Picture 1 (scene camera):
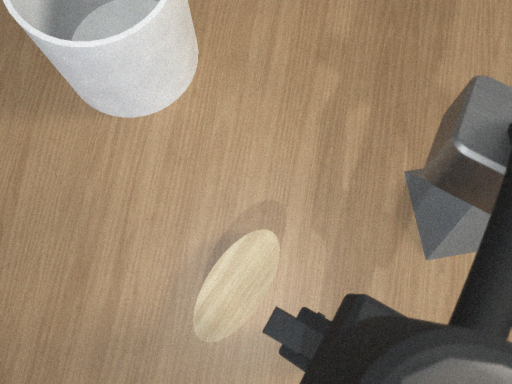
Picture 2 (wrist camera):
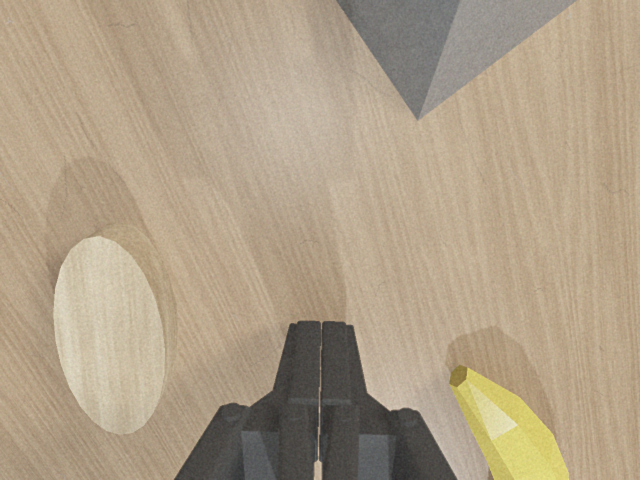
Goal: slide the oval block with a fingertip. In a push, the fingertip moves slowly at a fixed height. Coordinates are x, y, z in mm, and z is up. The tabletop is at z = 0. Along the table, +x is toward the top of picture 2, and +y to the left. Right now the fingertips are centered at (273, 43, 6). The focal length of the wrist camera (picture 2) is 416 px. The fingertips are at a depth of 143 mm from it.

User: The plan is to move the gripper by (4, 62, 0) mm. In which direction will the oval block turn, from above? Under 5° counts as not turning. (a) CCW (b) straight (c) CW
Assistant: b

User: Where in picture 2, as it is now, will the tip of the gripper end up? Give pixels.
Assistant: (138, 335)

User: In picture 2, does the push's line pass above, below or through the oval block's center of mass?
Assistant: Through it
